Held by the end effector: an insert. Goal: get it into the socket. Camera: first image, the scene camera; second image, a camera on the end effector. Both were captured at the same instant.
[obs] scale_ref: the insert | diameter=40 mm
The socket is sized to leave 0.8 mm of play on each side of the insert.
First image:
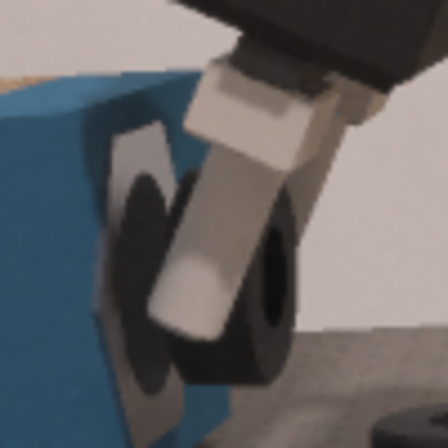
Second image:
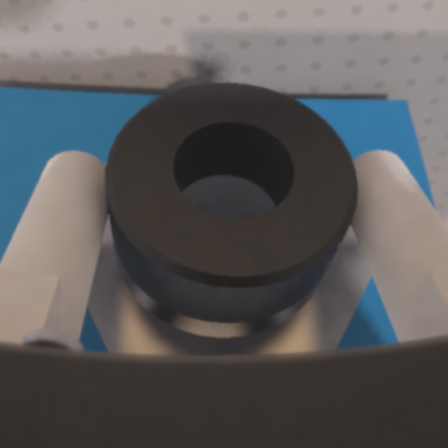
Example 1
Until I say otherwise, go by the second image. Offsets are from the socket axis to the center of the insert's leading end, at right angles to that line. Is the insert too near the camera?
Yes
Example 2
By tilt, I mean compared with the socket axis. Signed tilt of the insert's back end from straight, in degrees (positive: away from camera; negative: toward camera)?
+3°
